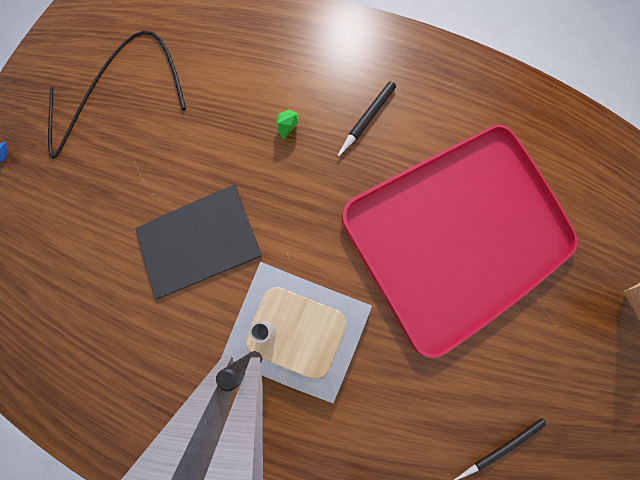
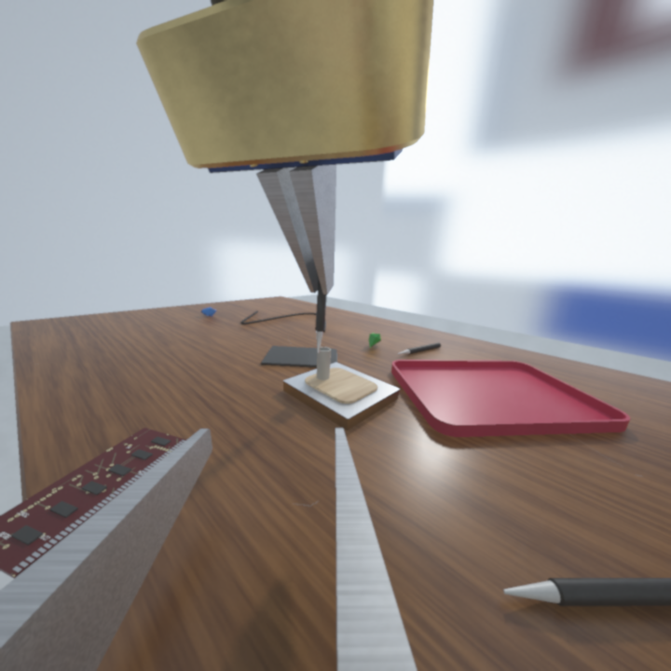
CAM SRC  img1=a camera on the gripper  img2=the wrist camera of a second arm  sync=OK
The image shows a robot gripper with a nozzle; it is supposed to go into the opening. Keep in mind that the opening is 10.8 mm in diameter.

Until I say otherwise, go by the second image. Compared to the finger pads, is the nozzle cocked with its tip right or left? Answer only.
Left

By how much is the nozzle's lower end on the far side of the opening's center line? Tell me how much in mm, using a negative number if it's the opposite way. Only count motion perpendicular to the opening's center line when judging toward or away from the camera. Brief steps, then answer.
Tip at (318, 352), opening at (324, 349)
Gap along the axis ≈ 1.2 mm
Pushed straight in, it lands at (318, 353)
Its miss has a component of 4.6 px toward the camera
Scale that way ≈ 0.36 px/mm
Offset = 4.6 / 0.36 = 12.8 mm
=> -12.8
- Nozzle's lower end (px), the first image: (259, 354)
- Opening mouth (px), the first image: (259, 332)
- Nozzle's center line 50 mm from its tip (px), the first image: (246, 365)
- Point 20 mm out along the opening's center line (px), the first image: (254, 333)
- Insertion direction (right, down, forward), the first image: [-0.01, 0.22, 0.98]
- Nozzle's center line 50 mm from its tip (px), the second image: (321, 300)
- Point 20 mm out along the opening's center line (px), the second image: (325, 329)
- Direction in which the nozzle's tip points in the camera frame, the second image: [-0.08, 0.95, 0.29]
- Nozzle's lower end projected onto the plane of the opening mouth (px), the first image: (260, 354)
